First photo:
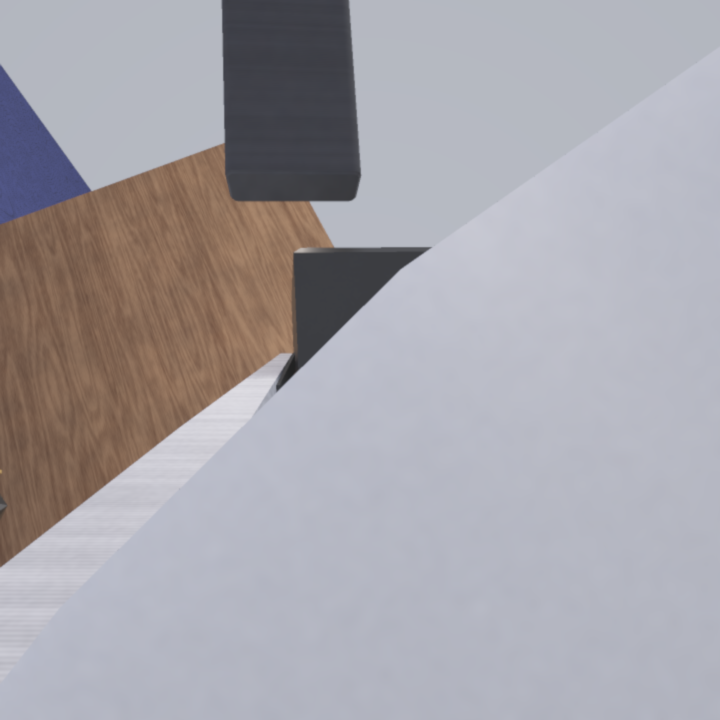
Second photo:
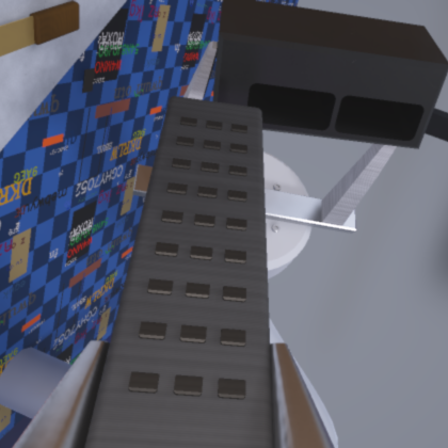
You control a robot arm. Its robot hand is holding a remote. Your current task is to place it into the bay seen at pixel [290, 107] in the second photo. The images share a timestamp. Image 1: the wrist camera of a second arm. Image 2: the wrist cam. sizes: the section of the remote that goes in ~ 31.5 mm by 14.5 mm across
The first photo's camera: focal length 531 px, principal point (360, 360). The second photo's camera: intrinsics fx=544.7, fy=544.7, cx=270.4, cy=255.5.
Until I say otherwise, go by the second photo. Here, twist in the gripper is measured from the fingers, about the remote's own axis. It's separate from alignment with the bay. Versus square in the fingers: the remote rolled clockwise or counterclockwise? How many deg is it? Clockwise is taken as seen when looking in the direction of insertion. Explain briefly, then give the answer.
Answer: Across its tip, its midline runs from (170, 114) to (257, 126)
Square in the fingers, that would run from (170, 118) to (258, 122)
So it's rolled about 6° clockwise
Answer: Clockwise, 6°

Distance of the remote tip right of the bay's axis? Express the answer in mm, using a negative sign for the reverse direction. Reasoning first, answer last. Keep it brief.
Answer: Tip at (214, 120), bay at (290, 107)
Gap along the axis ≈ 19.8 mm
Pushed straight in, it lands at (216, 94)
Its miss has a component of 73.3 px left
Scale that way ≈ 2.67 px/mm
Offset = 73.3 / 2.67 = 27.5 mm
Answer: -27.5

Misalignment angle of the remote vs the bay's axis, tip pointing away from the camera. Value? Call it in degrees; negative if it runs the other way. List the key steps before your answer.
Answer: Tip at (214, 120)
50 mm back along its center line: (205, 208)
If it were straight, that would be at (205, 208)
The difference has a component of 0.0 px farther from the camera
At about 2.93 px/mm, that's 0.0 / 2.93 = 0.0 mm
Its back end leans asin(0.0 / 50) = 0° that way
Answer: 0

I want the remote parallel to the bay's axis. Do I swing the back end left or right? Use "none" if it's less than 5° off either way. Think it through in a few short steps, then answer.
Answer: Tip at (214, 120)
50 mm back along its center line: (205, 208)
If it were straight, that would be at (205, 208)
The difference has a component of 0.0 px left
At about 3.64 px/mm, that's 0.0 / 3.64 = 0.0 mm
Its back end leans asin(0.0 / 50) = 0° that way
Answer: none

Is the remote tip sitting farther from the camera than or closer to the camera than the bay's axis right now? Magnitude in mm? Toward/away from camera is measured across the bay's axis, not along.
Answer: Closer, 5.3 mm

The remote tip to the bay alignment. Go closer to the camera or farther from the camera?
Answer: Farther
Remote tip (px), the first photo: (294, 188)
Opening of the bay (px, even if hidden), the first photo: (414, 263)
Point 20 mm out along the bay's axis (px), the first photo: (408, 186)
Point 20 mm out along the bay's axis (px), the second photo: (293, 134)
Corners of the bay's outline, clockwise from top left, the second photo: (250, 82), (337, 93), (328, 131), (245, 120)
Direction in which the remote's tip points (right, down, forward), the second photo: [-0.03, -0.67, 0.74]
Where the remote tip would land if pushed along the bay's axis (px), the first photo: (297, 266)

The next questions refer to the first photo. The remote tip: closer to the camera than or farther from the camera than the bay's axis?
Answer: Closer
